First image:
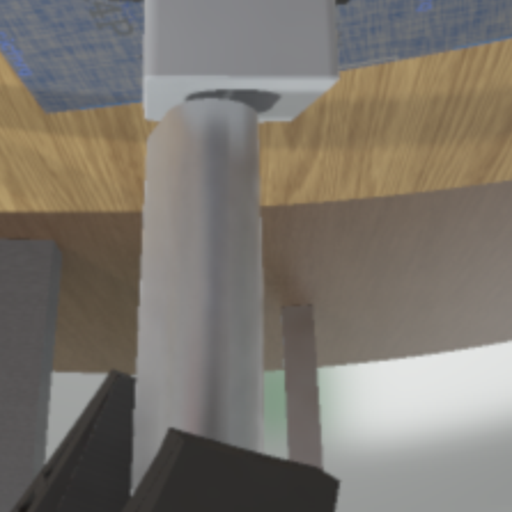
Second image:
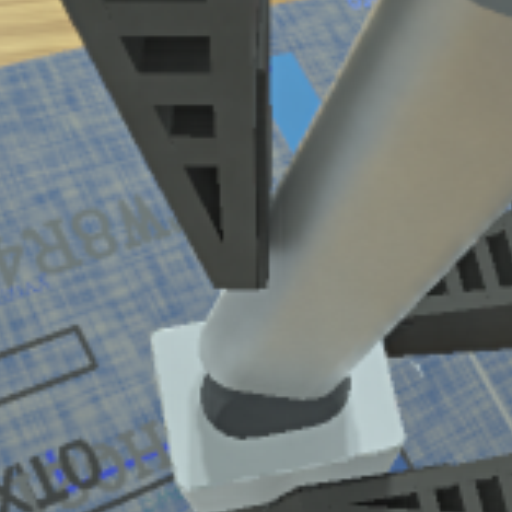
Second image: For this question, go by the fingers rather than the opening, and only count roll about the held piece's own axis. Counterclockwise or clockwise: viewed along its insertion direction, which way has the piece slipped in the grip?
It has slipped clockwise in the grip.
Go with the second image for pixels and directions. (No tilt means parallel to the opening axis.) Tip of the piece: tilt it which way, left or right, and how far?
15° to the right
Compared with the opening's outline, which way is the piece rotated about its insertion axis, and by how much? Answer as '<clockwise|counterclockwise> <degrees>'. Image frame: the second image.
clockwise 15
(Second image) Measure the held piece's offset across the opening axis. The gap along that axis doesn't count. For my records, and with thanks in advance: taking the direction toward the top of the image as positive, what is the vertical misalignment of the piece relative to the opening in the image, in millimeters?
+4.1 mm
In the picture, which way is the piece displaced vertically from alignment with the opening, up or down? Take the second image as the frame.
Up
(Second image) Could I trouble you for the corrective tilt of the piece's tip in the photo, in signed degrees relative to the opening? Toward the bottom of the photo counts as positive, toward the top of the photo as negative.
-4°
